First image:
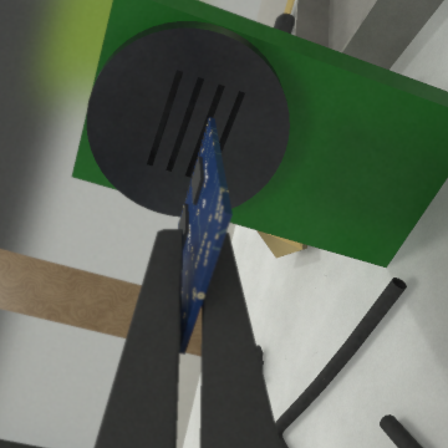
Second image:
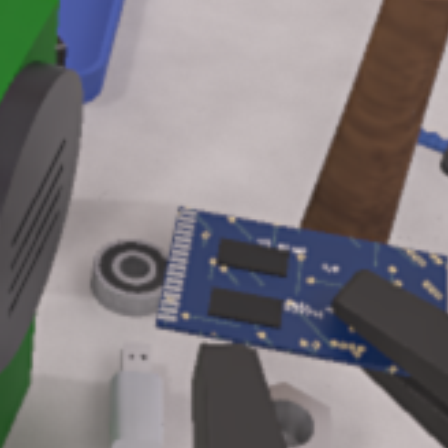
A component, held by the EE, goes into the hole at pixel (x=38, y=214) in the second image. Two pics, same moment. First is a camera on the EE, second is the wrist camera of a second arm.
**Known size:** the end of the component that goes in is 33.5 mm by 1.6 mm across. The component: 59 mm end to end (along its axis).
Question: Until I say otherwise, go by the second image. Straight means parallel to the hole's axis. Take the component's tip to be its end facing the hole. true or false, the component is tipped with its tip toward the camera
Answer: true
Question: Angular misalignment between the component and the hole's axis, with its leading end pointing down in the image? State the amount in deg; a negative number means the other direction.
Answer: 5
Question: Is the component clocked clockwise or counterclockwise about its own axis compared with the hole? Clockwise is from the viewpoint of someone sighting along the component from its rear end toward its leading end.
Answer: Counterclockwise
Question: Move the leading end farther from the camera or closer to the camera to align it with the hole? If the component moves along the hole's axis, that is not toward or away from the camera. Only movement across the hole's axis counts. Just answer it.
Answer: Closer
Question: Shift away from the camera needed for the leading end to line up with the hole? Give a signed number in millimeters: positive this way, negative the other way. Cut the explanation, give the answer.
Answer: -3.0
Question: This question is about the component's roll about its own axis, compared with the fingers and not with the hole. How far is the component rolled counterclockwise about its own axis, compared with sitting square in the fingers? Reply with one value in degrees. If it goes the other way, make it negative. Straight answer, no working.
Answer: -14
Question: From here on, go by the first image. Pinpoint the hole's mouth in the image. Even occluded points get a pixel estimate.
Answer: [184, 126]
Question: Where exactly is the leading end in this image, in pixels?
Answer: [195, 173]
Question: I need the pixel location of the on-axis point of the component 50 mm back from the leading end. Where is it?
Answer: [201, 265]
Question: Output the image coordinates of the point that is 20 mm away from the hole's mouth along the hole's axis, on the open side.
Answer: [182, 155]
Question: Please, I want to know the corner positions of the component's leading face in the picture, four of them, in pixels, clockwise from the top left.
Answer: [209, 116], [214, 118], [183, 225], [178, 223]
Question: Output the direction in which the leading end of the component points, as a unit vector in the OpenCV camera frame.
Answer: [-0.04, -0.50, 0.87]
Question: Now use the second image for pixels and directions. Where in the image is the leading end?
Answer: [167, 264]
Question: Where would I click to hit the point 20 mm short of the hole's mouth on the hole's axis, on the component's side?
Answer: [128, 240]
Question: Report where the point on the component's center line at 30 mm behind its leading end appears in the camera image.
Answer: [308, 291]
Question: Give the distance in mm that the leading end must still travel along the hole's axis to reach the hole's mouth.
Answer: 28.9 mm
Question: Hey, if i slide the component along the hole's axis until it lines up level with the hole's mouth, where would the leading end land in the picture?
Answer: [37, 228]
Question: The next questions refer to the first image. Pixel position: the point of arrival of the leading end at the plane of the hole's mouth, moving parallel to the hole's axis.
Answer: [196, 130]
